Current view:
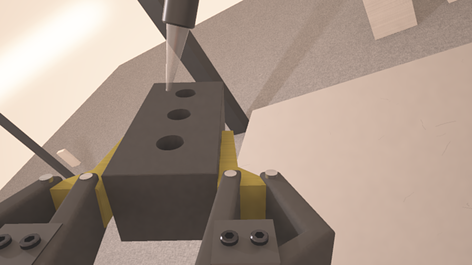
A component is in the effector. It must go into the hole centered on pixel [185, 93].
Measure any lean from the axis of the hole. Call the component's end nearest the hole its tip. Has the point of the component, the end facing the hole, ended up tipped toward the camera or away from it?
Toward the camera
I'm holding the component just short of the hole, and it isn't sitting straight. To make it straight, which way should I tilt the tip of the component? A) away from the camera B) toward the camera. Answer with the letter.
A
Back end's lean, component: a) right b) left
a
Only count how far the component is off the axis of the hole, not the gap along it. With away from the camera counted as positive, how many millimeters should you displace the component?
10.2 mm
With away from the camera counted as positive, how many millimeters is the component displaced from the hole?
-10.2 mm
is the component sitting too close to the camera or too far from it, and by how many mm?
too close to the camera, 10.2 mm
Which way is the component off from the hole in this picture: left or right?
left
